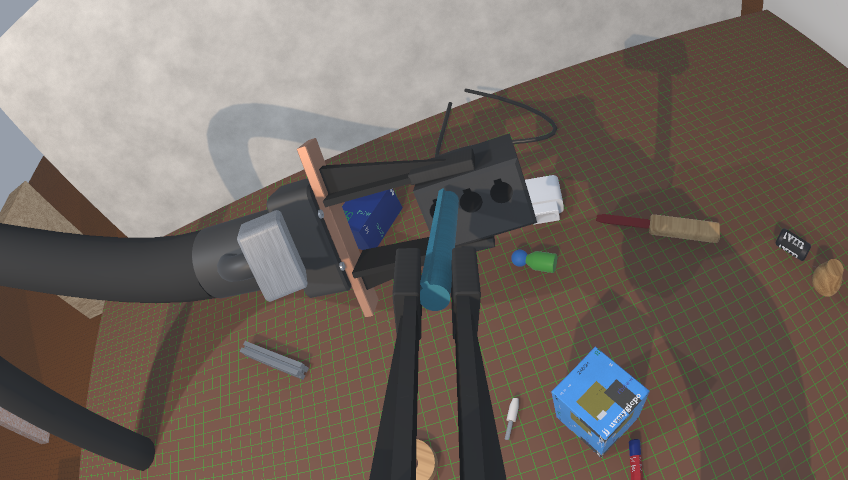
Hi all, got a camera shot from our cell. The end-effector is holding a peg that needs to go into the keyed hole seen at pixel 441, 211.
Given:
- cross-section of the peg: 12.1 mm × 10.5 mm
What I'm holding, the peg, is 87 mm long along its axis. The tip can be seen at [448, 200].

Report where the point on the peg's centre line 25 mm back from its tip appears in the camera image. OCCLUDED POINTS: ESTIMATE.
[445, 221]

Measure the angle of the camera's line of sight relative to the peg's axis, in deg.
22

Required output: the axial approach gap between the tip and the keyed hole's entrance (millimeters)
6.9

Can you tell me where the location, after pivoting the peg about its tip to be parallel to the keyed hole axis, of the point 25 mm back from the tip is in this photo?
[445, 221]

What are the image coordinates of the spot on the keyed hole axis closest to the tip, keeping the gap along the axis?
[440, 217]

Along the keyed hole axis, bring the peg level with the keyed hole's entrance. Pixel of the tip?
[449, 195]

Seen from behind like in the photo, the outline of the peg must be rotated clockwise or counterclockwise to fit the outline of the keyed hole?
clockwise

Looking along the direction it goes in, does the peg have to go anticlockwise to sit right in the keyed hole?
No

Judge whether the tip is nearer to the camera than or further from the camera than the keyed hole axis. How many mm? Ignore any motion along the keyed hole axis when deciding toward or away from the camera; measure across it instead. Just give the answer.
9.5 mm nearer

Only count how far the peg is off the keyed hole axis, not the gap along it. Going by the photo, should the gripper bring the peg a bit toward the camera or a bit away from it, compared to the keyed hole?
A bit away from the camera, 9.5 mm.

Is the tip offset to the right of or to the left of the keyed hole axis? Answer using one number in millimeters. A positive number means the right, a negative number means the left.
2.8

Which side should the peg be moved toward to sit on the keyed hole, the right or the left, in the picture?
left
